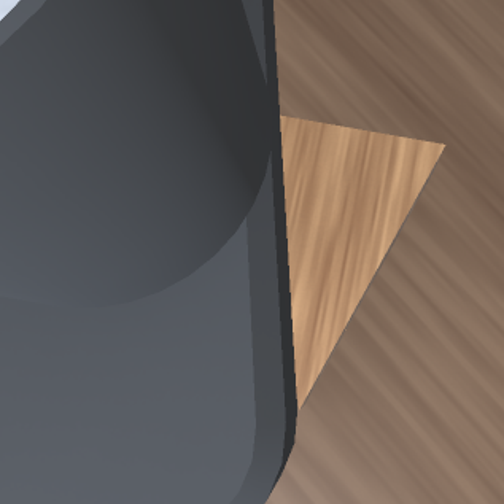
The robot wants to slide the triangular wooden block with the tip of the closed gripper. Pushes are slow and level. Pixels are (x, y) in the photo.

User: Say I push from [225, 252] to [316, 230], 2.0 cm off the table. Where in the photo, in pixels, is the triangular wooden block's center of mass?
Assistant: [337, 227]

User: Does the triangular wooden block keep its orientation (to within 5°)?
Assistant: Yes.
